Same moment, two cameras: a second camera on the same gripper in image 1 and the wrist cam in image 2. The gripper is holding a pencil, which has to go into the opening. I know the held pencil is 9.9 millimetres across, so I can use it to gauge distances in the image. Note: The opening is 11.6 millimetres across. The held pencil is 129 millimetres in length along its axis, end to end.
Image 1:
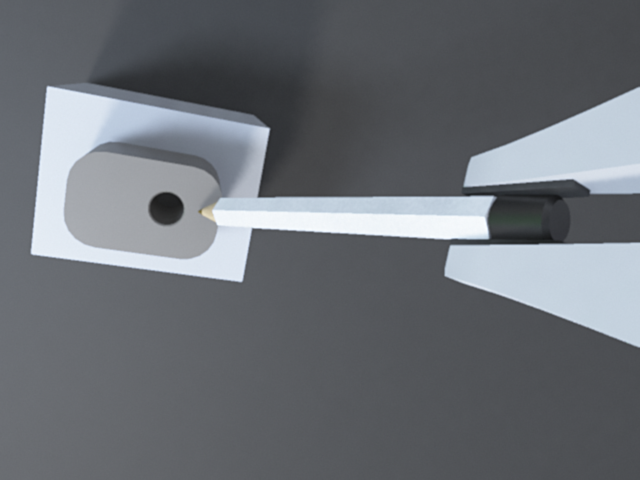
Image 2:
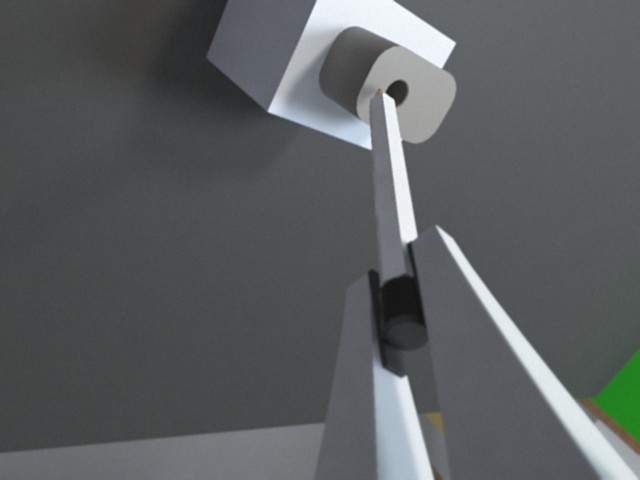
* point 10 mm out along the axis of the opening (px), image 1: [165, 215]
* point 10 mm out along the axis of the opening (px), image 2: [411, 103]
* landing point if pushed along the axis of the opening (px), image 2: [377, 88]
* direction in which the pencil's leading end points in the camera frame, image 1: [-0.66, -0.05, 0.75]
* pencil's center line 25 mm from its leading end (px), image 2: [382, 115]
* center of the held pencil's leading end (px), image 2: [379, 89]
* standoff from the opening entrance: 1.5 mm
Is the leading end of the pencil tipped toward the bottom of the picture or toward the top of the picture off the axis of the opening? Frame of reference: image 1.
down
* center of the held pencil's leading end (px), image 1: [199, 211]
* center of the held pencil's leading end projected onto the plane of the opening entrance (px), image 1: [199, 210]
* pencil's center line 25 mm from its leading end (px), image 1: [240, 212]
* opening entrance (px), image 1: [166, 208]
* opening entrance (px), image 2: [396, 94]
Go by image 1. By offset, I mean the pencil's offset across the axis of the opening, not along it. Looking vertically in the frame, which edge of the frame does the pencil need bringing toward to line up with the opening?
The top edge
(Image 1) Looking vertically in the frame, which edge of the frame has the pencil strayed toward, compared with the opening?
The bottom edge
